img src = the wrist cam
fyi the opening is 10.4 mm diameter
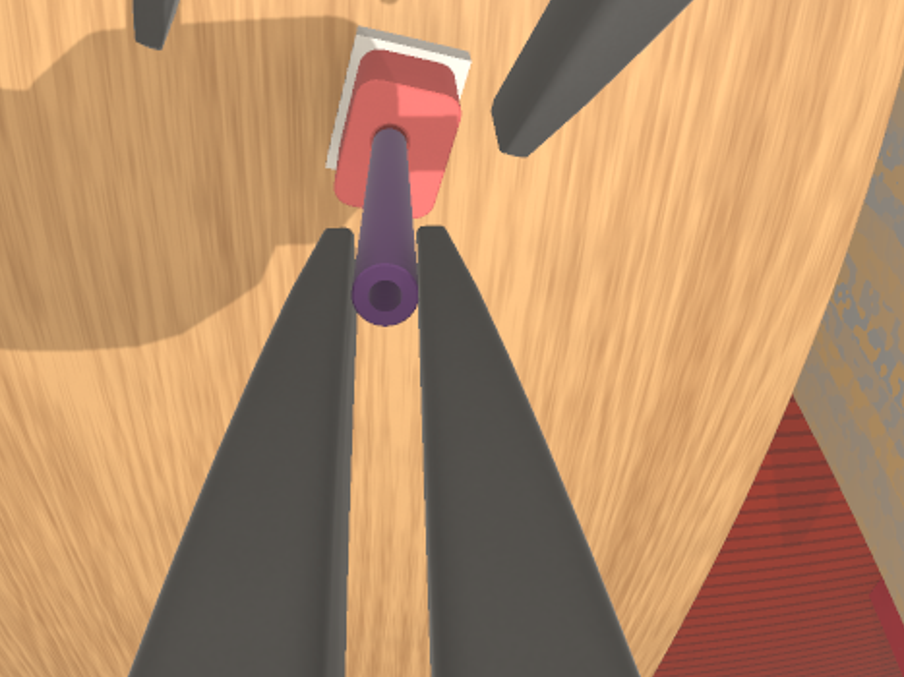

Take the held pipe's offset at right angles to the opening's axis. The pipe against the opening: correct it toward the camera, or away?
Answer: away

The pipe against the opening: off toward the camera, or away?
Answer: toward the camera

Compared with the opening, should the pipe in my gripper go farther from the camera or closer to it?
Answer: It should go farther from the camera.

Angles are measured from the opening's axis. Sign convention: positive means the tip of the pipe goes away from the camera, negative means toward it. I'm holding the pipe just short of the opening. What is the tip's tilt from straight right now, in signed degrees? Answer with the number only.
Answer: 15
